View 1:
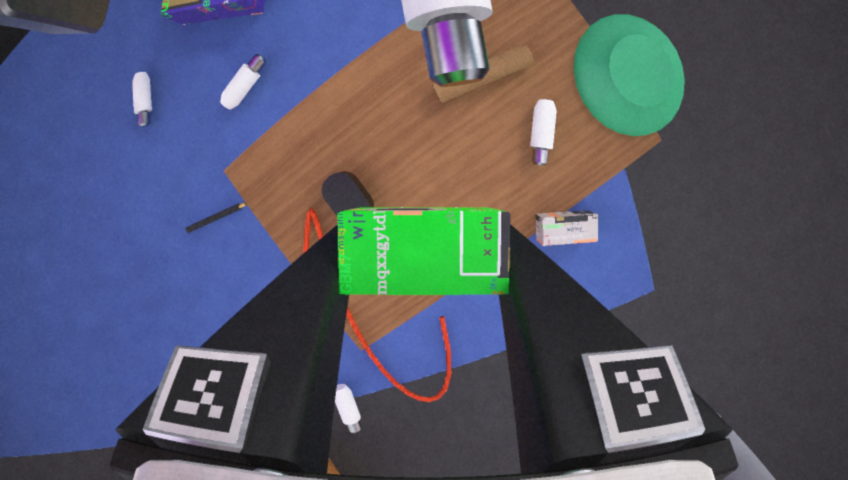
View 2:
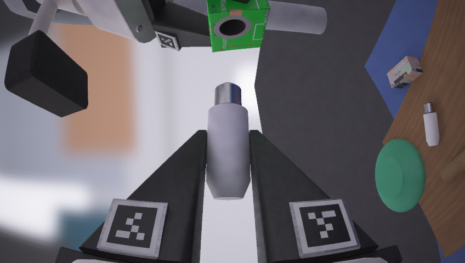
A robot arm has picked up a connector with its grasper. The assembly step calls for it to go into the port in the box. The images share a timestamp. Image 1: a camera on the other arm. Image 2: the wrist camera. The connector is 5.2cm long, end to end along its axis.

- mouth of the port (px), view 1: (404, 209)
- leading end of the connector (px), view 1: (461, 82)
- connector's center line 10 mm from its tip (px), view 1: (452, 37)
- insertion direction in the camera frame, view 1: [0.00, 0.99, 0.11]
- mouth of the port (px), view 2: (232, 27)
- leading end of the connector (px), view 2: (228, 87)
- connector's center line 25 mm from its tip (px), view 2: (228, 135)
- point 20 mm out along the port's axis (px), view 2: (239, 62)
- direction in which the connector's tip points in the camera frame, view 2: [-0.01, -0.92, 0.39]
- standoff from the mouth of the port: 26.4 mm
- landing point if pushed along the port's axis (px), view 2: (220, 42)
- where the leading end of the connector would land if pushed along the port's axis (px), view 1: (461, 210)

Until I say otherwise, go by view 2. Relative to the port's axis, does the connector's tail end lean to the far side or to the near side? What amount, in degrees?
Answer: 11° to the near side

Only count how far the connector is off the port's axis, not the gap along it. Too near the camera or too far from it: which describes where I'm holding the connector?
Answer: Too far from it.

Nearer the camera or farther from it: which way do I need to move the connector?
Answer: Nearer the camera.

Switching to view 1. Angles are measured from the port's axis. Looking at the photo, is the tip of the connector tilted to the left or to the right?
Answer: To the right.

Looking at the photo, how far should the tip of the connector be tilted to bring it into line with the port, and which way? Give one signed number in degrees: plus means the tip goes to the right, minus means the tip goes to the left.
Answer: -10°
